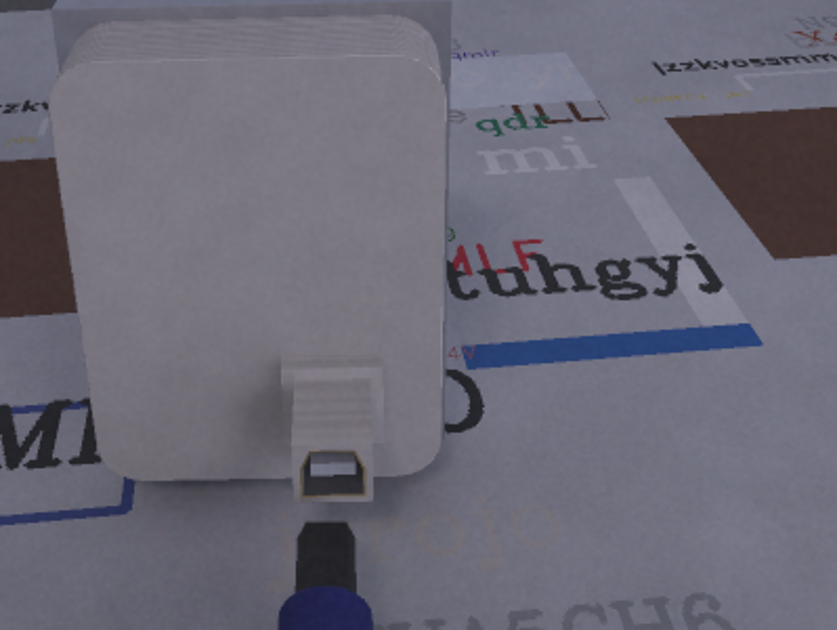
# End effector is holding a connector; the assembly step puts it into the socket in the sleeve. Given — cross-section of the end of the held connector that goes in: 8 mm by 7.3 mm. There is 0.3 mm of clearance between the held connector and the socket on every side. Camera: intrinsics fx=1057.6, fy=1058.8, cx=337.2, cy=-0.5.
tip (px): (326, 540)
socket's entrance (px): (332, 473)
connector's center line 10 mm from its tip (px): (325, 606)

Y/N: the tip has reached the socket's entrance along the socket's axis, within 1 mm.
no
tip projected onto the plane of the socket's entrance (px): (326, 499)
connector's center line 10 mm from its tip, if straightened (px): (325, 606)

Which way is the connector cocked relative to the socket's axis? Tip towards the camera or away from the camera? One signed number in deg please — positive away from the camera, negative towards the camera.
0

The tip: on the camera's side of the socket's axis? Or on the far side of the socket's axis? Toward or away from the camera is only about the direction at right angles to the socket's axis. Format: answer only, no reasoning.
far side

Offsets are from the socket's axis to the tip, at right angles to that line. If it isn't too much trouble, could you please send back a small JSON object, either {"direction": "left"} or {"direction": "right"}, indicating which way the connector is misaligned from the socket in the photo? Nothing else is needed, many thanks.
{"direction": "left"}
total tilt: 0 degrees
